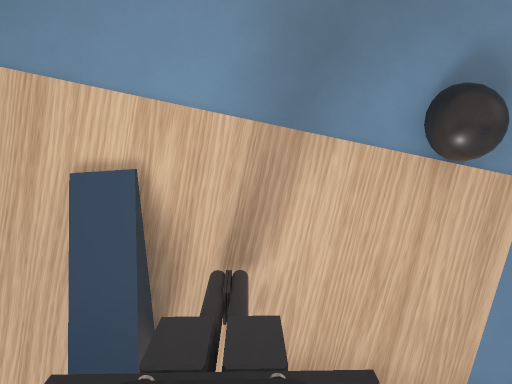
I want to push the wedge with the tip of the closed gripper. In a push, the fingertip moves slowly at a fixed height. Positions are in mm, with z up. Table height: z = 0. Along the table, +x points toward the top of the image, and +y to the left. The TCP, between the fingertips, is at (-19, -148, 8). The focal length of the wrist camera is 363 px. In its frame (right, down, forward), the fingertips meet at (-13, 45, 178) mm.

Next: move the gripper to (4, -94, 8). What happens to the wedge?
It slides, and turns counterclockwise by about 25° (seen from above).
